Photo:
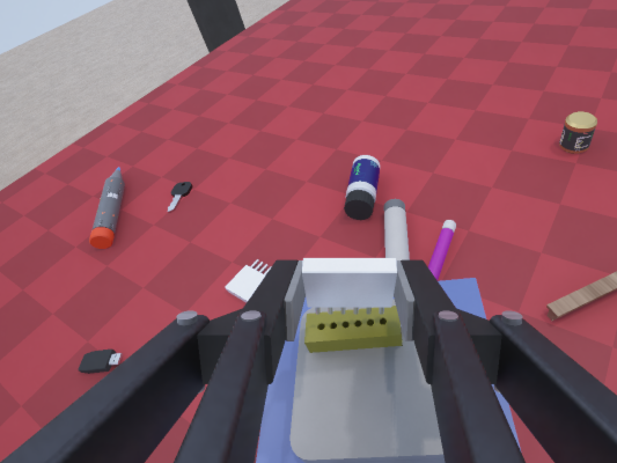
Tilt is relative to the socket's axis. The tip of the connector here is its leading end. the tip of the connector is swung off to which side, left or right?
left
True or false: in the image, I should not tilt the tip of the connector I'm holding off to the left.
True
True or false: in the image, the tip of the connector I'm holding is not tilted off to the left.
False
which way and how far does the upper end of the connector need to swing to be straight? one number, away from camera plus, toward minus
+5.6°
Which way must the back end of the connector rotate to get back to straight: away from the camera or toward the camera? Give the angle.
Away from the camera, 5.6°
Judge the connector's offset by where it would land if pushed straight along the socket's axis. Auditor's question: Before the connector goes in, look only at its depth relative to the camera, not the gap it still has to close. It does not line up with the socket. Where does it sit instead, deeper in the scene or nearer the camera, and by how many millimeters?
Deeper in the scene, 2.0 mm
